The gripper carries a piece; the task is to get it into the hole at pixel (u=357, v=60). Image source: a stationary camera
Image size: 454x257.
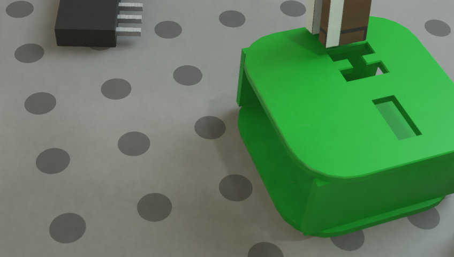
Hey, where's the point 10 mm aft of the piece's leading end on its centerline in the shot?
(338, 8)
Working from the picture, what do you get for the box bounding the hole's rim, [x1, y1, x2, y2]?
[326, 43, 388, 79]
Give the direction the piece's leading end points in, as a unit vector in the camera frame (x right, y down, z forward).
[-0.01, 0.81, 0.58]
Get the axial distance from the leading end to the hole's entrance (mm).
2 mm
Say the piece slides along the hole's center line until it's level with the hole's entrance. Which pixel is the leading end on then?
(334, 39)
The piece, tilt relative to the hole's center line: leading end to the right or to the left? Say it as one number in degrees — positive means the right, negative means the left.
6.4
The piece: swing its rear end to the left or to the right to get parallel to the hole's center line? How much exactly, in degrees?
Right, 6.4°
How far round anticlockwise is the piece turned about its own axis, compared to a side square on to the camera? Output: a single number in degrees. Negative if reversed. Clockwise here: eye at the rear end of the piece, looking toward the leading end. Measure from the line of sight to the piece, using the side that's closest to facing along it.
31.4
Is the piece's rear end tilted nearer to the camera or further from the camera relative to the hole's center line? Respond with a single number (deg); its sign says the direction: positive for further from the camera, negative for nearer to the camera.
11.5
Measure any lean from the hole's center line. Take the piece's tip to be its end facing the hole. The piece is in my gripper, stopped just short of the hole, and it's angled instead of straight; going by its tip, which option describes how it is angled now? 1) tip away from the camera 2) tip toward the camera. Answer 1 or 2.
2
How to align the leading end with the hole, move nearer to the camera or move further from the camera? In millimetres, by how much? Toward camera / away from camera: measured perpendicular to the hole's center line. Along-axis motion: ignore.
Nearer, 8 mm
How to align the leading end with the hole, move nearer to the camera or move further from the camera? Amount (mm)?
Nearer, 8 mm
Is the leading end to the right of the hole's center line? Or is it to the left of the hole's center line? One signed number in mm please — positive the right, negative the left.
-9
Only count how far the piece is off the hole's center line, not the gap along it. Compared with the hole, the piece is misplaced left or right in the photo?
Left
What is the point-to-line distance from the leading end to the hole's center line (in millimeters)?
13 mm
